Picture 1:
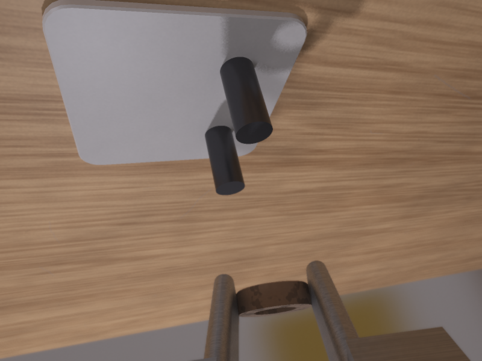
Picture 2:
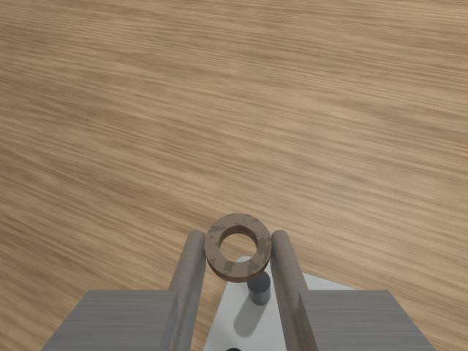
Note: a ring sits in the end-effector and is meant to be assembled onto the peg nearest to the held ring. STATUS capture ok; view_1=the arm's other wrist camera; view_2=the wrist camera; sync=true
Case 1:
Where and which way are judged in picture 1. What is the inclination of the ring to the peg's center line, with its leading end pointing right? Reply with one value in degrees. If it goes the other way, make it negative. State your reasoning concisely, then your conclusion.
Leading end at (271,288)
10 mm back along its center line: (278,329)
If it were straight, that would be at (281,329)
The difference has a component of 3.7 px left
At about 4.04 px/mm, that's 3.7 / 4.04 = 0.9 mm
Its back end leans asin(0.9 / 10) = 5° that way, so its leading end points right
=> 5
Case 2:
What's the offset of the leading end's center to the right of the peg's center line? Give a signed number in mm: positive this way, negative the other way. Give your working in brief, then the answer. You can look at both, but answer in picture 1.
Leading end at (271,288), peg at (230,188)
Gap along the axis ≈ 30.8 mm
Pushed straight on, it lands at (246,184)
Its miss has a component of 16.2 px right
Scale that way ≈ 3.36 px/mm
Offset = 16.2 / 3.36 = 4.8 mm
=> 4.8
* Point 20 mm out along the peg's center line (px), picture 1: (244,253)
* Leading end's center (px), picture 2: (238,250)
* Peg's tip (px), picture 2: (258,281)
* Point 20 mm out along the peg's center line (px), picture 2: (256,262)
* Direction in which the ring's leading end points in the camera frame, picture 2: [0.00, 0.56, 0.83]
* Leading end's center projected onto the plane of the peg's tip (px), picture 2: (245,281)
